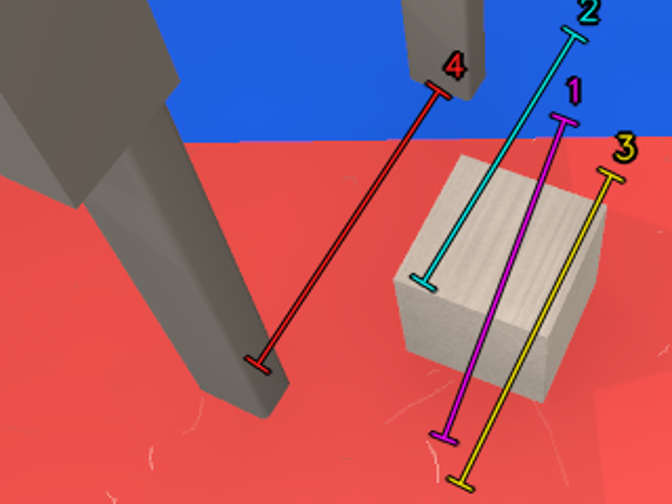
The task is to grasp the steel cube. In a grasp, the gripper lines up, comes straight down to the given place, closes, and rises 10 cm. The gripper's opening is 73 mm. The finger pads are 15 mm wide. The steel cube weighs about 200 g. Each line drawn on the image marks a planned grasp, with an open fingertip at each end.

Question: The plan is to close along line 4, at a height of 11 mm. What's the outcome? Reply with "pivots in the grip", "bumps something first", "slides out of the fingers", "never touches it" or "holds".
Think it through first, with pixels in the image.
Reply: Open fingertips: (257, 364) and (438, 90)
Way in: clear.
Between the pads: nothing. They close 11 mm to the side of it.
Answer: never touches it
